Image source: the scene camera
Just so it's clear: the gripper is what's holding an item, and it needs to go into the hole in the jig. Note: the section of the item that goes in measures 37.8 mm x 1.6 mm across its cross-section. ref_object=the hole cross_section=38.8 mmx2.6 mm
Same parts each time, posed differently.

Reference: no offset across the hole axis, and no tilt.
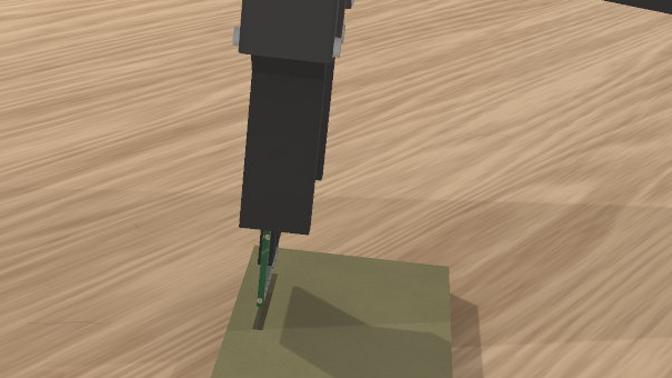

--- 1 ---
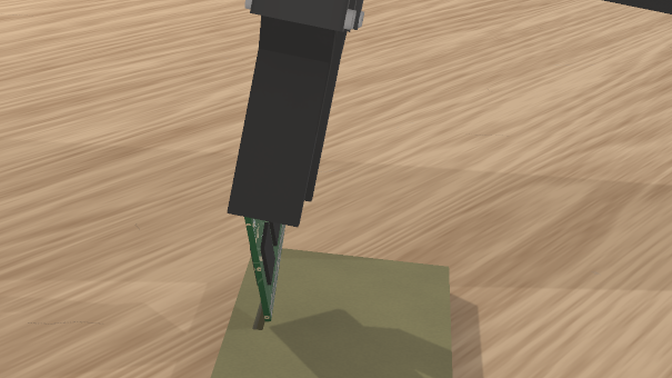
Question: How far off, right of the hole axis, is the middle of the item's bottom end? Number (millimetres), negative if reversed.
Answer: 2.0
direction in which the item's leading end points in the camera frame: [0.07, 0.78, 0.62]

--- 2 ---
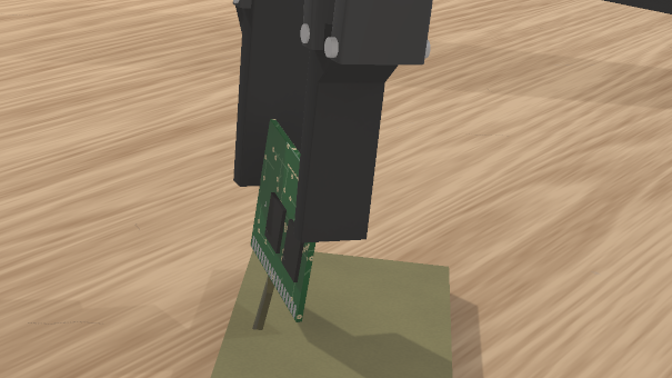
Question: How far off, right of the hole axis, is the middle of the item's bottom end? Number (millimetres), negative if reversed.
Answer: 2.0
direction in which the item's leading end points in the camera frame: [-0.18, 0.90, 0.40]

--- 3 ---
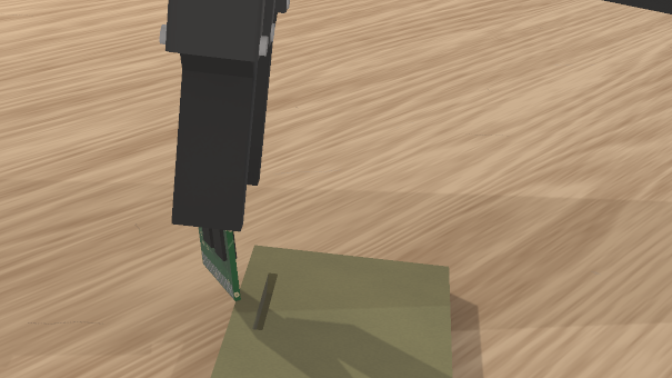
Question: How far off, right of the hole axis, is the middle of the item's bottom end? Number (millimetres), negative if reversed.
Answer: -12.1
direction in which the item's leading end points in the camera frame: [0.10, 0.98, 0.19]

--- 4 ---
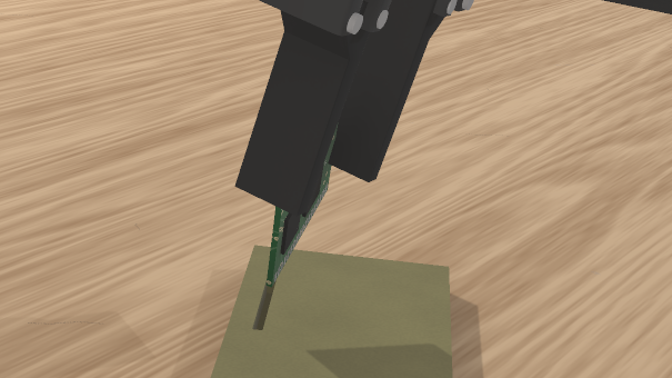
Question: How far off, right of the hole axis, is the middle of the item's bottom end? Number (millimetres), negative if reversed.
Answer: 6.8
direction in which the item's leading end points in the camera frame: [-0.15, 0.72, 0.68]

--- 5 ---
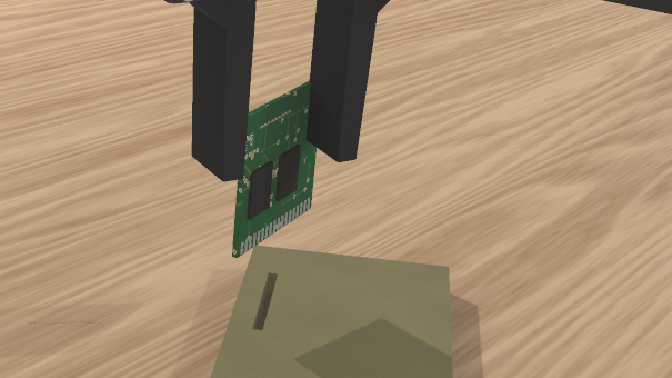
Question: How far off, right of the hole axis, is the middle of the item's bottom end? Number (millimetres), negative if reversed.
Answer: 0.2
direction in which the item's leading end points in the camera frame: [-0.11, 0.93, 0.35]

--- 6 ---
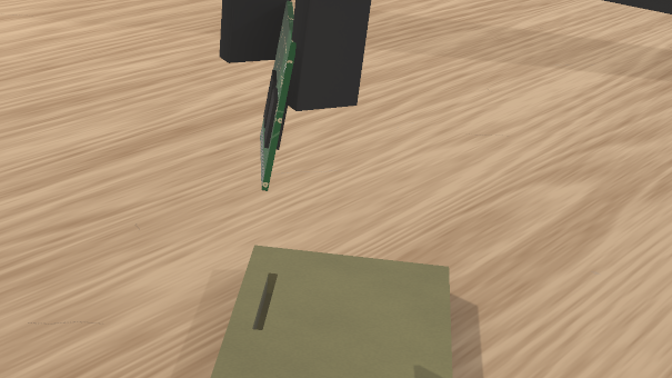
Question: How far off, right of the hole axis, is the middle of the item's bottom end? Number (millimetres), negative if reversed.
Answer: -3.9
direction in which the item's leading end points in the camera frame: [-0.22, 0.93, 0.30]

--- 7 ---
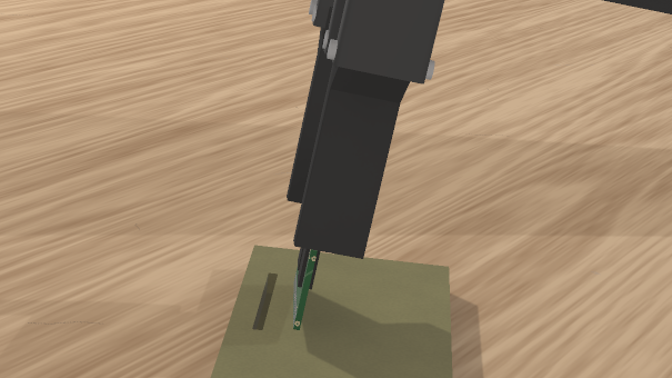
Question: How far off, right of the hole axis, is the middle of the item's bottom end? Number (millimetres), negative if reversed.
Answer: 8.1
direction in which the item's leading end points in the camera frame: [-0.22, 0.96, 0.16]
